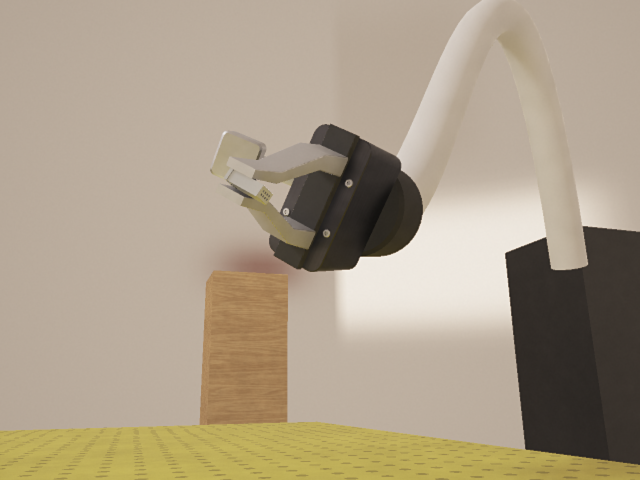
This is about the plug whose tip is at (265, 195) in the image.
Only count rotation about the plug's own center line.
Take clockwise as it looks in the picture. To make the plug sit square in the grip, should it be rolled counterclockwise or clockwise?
counterclockwise
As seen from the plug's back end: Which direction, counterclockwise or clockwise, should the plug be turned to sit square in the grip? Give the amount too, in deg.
clockwise, 19 deg
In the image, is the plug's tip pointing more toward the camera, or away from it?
toward
